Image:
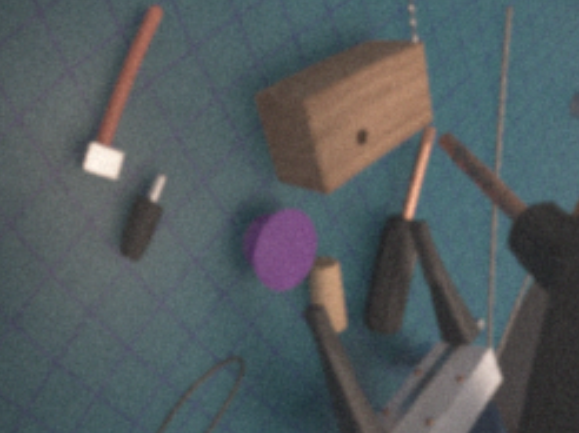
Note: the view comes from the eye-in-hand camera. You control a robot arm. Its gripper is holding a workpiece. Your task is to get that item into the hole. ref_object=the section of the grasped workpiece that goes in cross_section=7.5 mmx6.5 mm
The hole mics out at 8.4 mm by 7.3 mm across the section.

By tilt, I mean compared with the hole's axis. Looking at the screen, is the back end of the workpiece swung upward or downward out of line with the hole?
downward

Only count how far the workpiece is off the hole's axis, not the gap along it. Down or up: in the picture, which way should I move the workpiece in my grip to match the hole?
down

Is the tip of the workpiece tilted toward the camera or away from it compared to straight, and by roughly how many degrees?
Away from the camera, 15°

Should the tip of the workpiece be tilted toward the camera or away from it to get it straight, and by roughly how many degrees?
Toward the camera, 15°
